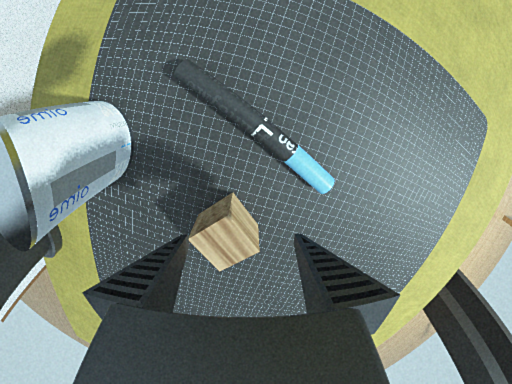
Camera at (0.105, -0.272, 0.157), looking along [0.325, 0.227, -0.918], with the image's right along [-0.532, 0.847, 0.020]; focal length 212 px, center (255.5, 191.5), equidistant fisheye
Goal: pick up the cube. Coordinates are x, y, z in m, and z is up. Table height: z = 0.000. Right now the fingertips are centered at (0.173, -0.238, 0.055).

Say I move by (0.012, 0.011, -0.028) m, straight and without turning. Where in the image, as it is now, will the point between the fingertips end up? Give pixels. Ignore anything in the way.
(247, 235)

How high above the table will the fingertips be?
0.027 m

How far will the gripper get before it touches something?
About 0.021 m
